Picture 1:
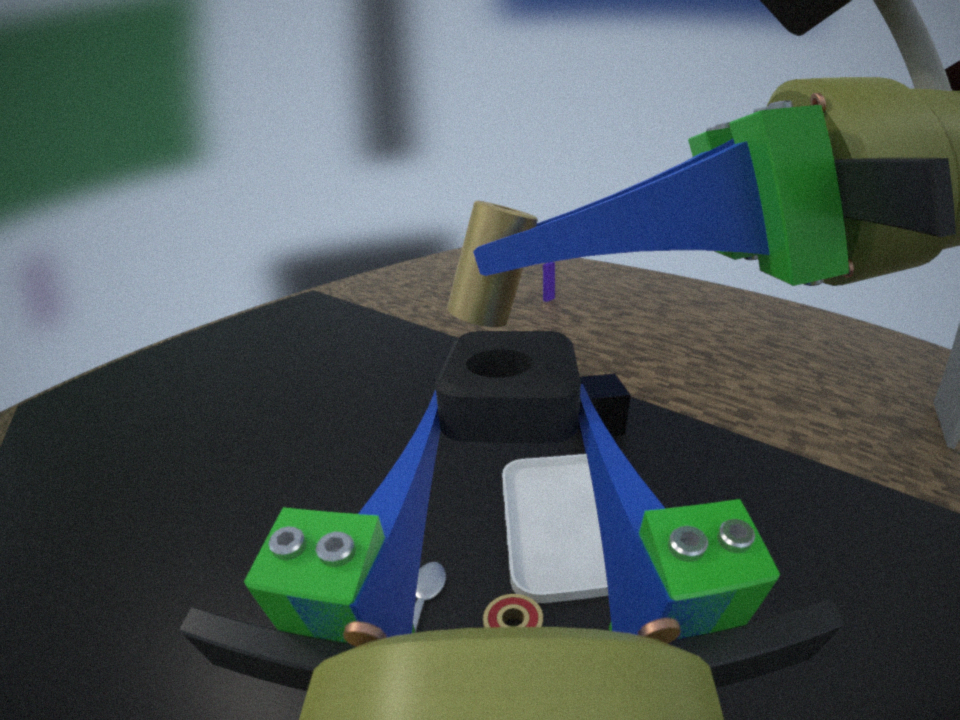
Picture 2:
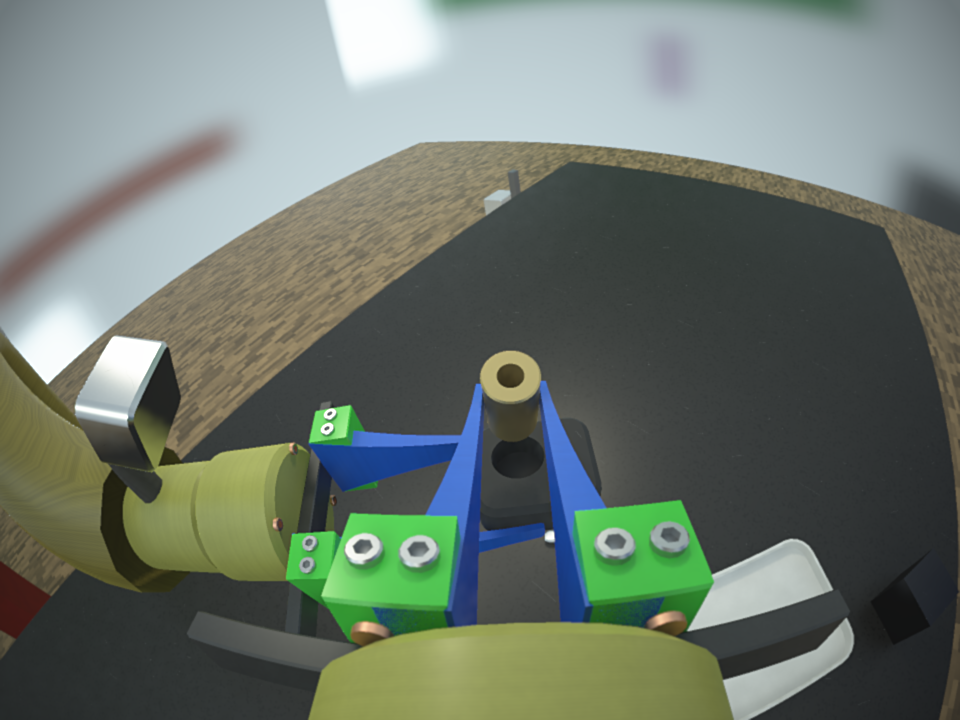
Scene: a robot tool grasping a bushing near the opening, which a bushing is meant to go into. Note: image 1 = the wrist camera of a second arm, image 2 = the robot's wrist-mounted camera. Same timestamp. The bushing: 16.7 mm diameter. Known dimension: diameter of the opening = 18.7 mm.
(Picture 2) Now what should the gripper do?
Tilt the bushing's tail end 17° further from the camera, pivoting on its tip. Move the bushing 5.4 mm nearer to the camera. Then guide it straight in.
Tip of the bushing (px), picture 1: (477, 314)
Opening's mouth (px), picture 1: (499, 362)
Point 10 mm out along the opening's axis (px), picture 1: (498, 329)
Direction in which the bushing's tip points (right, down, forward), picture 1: [-0.25, 0.88, 0.40]
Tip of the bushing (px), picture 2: (512, 418)
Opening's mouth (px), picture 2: (517, 456)
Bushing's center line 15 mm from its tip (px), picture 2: (511, 398)
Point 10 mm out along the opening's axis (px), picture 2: (515, 438)
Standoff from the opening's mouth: 14.3 mm
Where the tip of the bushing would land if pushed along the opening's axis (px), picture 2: (515, 444)
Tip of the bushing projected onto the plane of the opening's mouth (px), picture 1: (480, 362)
